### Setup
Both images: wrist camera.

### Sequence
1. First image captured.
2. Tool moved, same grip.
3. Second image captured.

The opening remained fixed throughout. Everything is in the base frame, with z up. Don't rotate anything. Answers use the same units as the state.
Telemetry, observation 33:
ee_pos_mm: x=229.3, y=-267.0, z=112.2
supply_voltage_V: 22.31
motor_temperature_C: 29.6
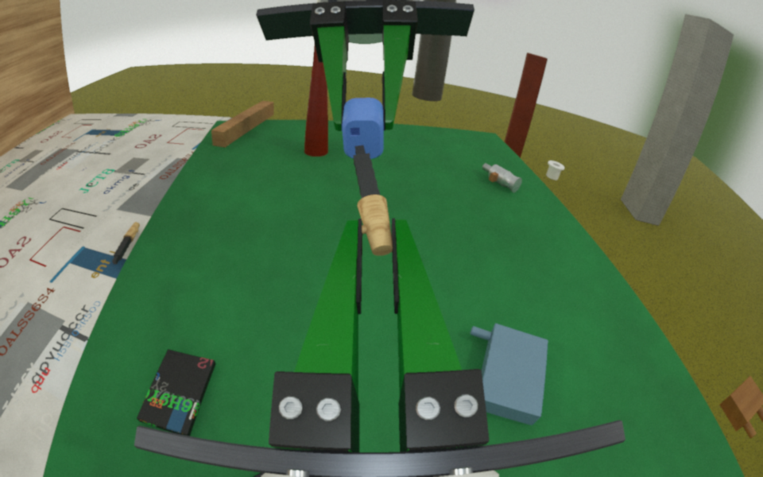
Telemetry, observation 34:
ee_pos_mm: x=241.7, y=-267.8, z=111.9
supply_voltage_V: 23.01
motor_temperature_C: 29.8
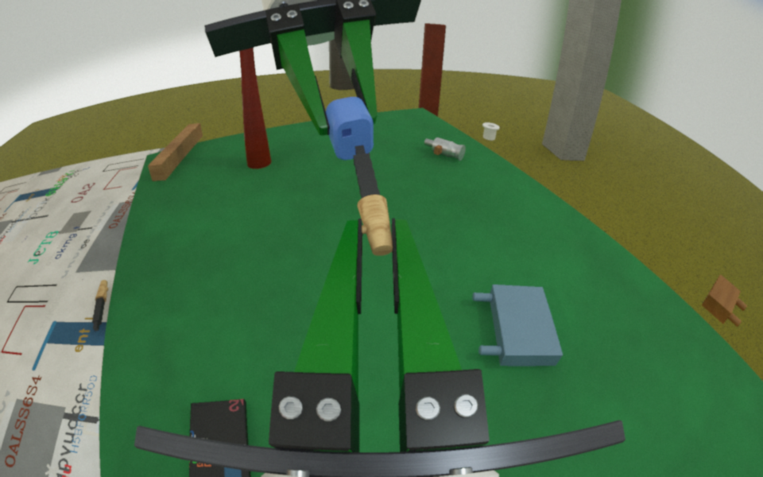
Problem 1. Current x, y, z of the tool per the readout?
x=241.7, y=-267.8, z=111.9
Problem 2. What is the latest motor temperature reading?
29.8 C
